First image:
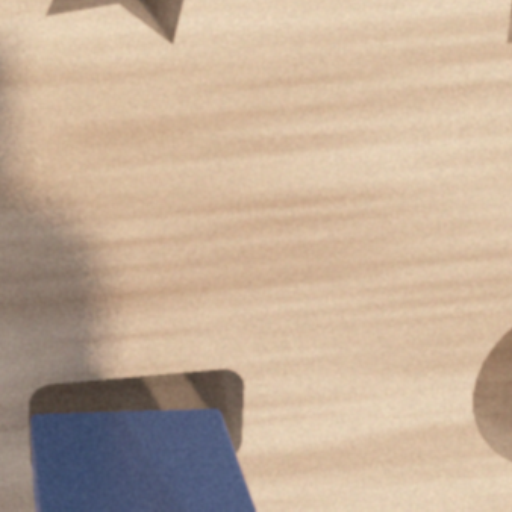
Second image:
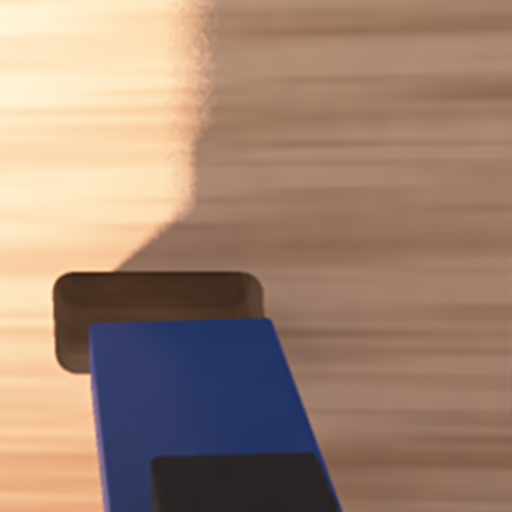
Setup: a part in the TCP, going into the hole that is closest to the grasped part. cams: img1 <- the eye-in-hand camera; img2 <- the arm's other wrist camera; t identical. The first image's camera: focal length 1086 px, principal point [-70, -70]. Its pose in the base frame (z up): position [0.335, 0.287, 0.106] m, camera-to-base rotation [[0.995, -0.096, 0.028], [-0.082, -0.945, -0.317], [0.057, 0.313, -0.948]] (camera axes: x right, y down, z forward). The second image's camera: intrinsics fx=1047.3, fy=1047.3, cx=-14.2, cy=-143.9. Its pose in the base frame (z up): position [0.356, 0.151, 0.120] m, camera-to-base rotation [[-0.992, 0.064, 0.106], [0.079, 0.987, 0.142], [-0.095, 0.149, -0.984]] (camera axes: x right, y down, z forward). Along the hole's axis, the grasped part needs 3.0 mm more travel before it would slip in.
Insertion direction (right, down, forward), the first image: [-0.06, -0.31, 0.95]
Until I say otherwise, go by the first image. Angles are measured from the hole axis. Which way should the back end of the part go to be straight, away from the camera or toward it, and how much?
Away from the camera, 6 degrees.
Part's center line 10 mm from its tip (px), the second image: [198, 434]
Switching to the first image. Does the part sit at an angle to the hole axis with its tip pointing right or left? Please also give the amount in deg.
Right, 3°
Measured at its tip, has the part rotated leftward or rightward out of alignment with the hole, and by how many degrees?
Rightward, 3°
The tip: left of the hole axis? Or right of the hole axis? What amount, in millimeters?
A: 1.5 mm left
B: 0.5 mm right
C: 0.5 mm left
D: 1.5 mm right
A
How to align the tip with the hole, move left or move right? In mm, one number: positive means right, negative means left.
1.5
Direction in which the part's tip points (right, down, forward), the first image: [0.02, -0.23, 0.97]
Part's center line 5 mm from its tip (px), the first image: [134, 483]
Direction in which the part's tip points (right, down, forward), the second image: [0.02, -0.23, 0.97]
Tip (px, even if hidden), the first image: [124, 443]
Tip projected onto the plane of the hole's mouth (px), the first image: [117, 418]
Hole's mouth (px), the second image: [157, 323]
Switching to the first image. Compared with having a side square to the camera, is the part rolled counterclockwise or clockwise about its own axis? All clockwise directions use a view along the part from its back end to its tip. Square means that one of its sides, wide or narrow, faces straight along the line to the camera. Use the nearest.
Clockwise
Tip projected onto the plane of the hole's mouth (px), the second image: [176, 331]
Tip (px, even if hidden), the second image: [179, 351]
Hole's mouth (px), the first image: [136, 424]
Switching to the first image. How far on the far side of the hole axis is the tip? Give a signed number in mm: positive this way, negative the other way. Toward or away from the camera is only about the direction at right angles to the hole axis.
-1.2
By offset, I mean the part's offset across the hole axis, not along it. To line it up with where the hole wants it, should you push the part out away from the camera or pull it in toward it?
Push out
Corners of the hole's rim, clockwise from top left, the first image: [27, 385], [245, 366], [241, 460], [31, 479]
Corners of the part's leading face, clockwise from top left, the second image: [95, 324], [263, 319], [262, 377], [97, 382]
